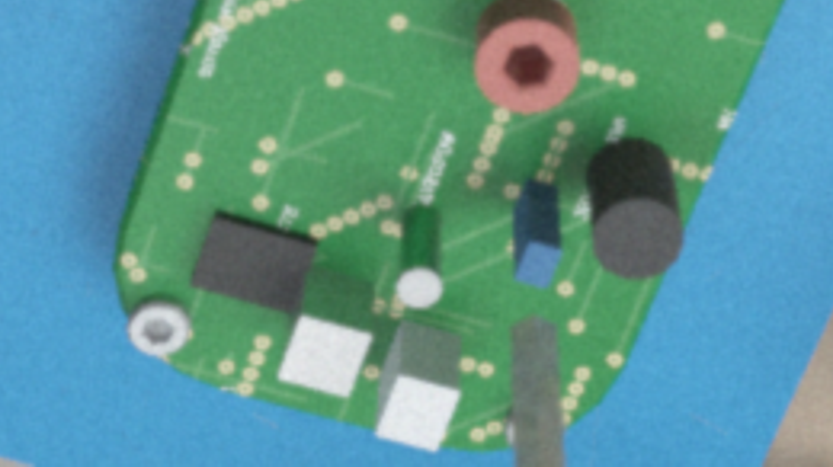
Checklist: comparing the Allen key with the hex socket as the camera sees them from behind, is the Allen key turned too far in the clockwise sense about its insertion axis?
No

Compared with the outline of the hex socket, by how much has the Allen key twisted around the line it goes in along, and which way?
Anticlockwise, 21.0°.

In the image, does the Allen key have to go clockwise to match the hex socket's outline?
Yes.
